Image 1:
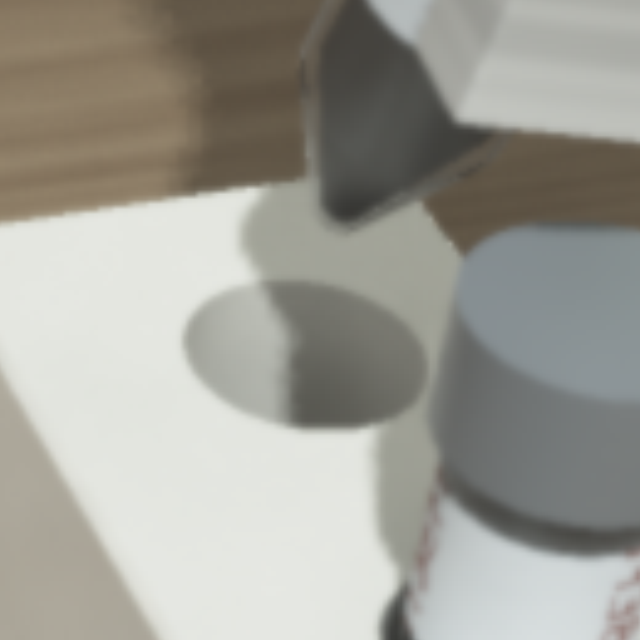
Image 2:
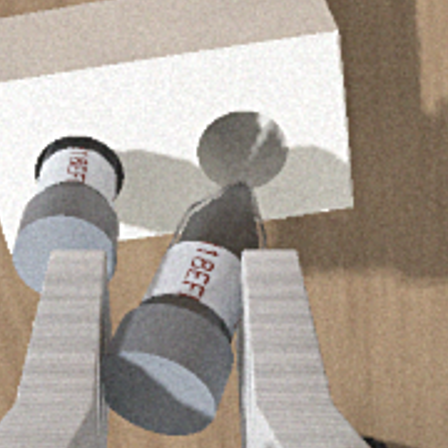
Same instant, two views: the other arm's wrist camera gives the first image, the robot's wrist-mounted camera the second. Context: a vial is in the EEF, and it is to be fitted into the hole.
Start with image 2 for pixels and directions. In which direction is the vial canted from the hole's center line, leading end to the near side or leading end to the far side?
near side
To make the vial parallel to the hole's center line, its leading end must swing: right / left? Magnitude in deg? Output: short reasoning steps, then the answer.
Leading end at [243, 186]
30 mm back along its center line: [192, 306]
If it were straight, that would be at [256, 295]
The difference has a component of 65.1 px left
At about 6.84 px/mm, that's 65.1 / 6.84 = 9.5 mm
Its rear end leans asin(9.5 / 30) = 18° that way, so its leading end points right
=> left, 18 degrees
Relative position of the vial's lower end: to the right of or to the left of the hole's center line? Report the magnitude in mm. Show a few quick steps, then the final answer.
Leading end at [243, 186], hole at [242, 151]
Gap along the axis ≈ 12.5 mm
Pushed straight in, it lands at [238, 151]
Its miss has a component of 3.9 px left
Scale that way ≈ 5.41 px/mm
Offset = 3.9 / 5.41 = 0.7 mm
=> left, 0.7 mm
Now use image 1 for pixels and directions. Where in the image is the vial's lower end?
[336, 211]
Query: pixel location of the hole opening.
[305, 353]
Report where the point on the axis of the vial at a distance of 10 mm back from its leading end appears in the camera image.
[390, 118]
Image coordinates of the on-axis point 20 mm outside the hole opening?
[352, 111]
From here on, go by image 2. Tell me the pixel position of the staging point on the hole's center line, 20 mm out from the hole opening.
[250, 210]
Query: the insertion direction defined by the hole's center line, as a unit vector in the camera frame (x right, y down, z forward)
[0.00, -0.47, 0.89]
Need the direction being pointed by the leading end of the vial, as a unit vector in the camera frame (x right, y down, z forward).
[0.30, -0.54, 0.79]
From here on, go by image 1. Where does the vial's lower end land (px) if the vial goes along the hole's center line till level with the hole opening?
[307, 360]
